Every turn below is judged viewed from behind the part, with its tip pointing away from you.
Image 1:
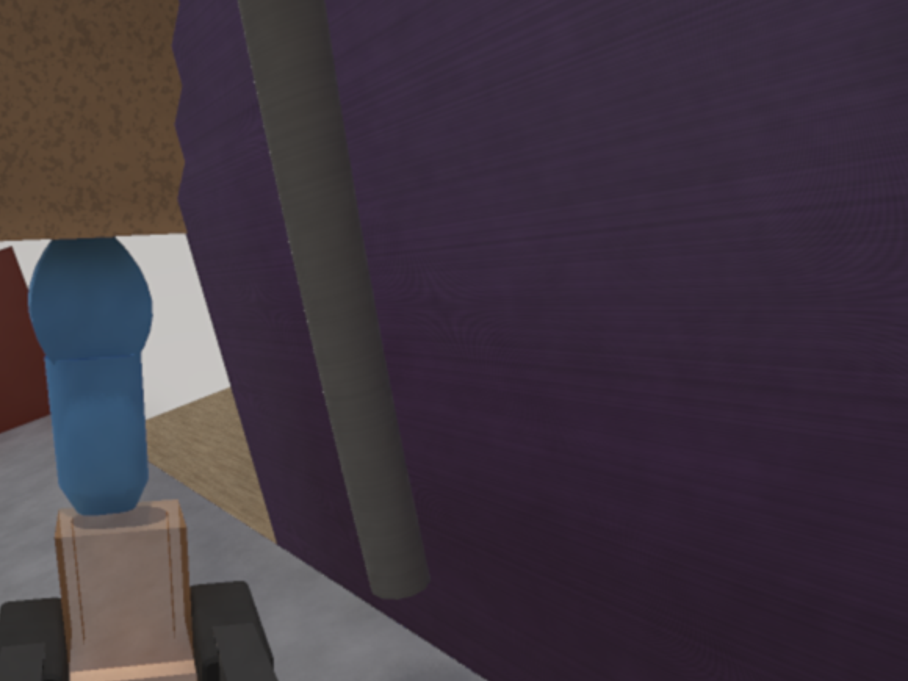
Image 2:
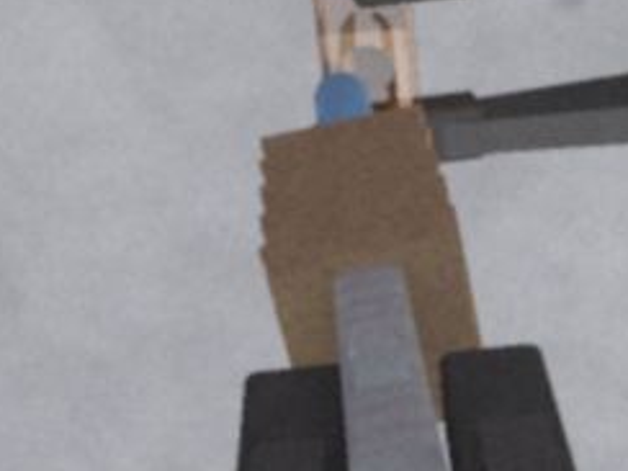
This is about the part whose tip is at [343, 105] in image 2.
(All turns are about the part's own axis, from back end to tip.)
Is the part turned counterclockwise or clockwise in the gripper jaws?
Counterclockwise
